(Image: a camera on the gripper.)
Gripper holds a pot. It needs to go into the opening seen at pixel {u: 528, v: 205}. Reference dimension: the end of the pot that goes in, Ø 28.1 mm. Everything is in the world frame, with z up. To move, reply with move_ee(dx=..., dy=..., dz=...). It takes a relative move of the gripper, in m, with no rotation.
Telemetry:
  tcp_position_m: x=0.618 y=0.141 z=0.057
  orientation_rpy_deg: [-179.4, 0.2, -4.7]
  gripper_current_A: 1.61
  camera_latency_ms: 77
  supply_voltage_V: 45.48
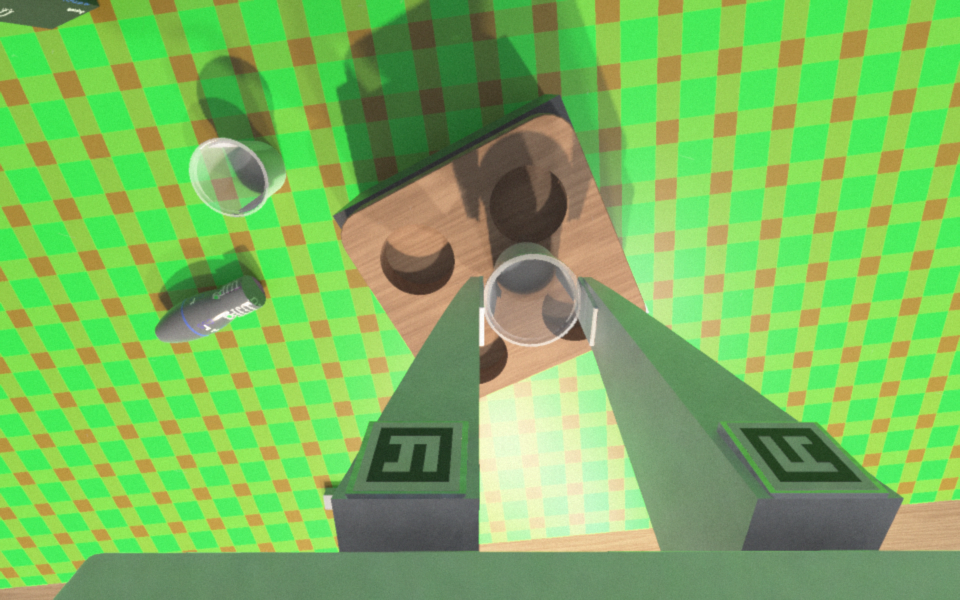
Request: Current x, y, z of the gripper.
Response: x=0.618 y=0.141 z=0.057
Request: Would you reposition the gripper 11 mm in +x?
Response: move_ee(dx=0.011, dy=0.000, dz=0.000)
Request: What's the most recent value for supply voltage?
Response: 45.48 V
